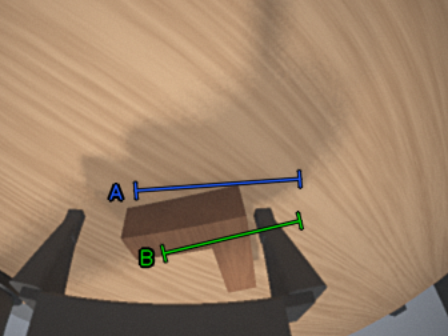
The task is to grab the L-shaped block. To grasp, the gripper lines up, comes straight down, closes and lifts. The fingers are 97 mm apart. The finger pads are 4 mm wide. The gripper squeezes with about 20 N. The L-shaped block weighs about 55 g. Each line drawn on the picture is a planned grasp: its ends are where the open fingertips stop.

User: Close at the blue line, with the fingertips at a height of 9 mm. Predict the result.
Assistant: The fingers miss it, and close on air.
